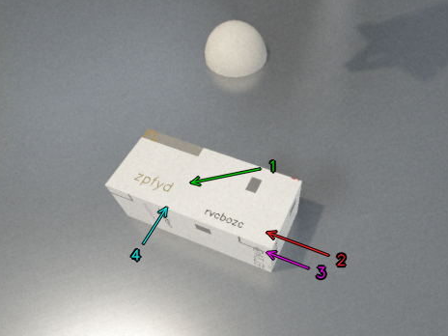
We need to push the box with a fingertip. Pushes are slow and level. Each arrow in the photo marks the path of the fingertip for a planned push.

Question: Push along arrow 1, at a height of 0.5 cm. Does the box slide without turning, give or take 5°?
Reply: No
